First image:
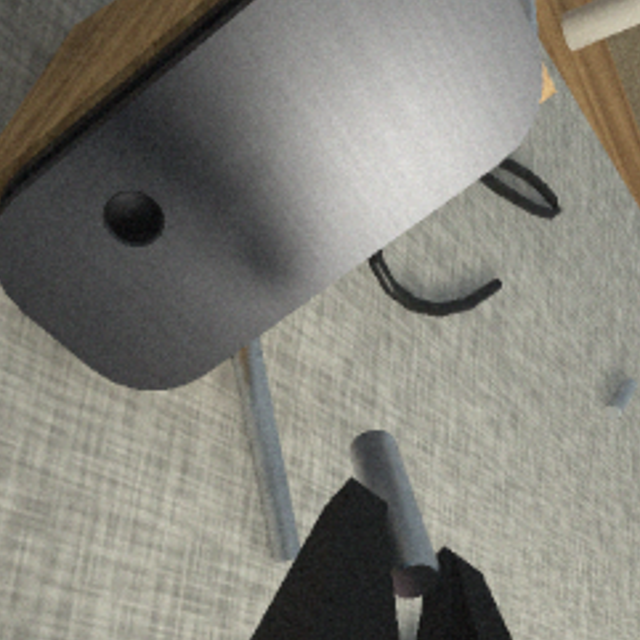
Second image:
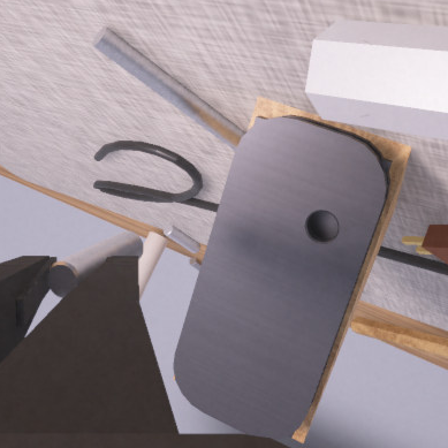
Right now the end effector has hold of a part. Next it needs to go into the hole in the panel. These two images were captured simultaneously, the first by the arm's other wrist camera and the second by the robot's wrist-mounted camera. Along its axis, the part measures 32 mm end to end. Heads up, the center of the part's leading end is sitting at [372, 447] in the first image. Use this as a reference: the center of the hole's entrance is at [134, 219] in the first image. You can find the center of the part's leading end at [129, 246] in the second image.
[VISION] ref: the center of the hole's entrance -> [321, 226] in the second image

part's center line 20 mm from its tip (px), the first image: [397, 526]
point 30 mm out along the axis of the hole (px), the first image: [139, 311]
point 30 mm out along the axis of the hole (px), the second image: [296, 252]
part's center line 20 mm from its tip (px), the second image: [90, 266]
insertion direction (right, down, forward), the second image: [0.36, -0.13, 0.92]
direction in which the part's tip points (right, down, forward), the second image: [0.35, -0.13, 0.93]
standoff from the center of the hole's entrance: 36.1 mm
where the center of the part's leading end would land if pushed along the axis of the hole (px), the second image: [184, 218]
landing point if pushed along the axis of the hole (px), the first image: [334, 334]

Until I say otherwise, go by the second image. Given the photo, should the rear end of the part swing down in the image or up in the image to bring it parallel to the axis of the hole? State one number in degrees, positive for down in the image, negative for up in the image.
0

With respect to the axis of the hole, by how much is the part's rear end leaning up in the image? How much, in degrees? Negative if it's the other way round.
0
